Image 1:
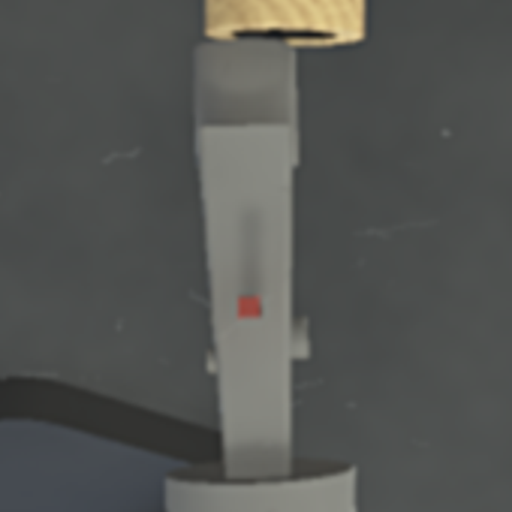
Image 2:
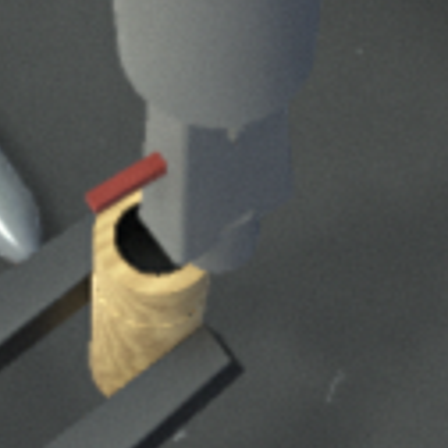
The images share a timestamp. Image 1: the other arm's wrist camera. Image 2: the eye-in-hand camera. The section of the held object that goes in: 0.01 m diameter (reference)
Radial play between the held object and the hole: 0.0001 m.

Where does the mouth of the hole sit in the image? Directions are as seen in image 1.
(284, 34)
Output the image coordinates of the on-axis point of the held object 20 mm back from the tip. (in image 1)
(251, 250)
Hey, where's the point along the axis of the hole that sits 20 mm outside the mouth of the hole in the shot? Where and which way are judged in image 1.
(281, 248)
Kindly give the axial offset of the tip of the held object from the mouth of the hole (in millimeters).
0.5 mm
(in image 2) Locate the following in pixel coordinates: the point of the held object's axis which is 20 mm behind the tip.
(217, 153)
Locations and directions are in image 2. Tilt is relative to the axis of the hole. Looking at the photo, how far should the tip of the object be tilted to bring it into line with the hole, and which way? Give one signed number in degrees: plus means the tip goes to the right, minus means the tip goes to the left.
-5°
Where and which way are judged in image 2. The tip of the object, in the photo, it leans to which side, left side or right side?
right
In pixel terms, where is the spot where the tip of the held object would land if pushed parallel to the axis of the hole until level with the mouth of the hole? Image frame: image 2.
(216, 238)
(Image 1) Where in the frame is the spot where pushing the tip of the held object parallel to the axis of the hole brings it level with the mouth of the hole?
(243, 41)
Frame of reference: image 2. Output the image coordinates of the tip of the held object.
(216, 236)
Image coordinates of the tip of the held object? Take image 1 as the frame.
(243, 47)
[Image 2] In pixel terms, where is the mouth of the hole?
(155, 237)
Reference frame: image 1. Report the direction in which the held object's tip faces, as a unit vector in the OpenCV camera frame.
[-0.04, -1.00, -0.04]
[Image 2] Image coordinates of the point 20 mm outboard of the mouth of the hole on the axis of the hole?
(164, 155)
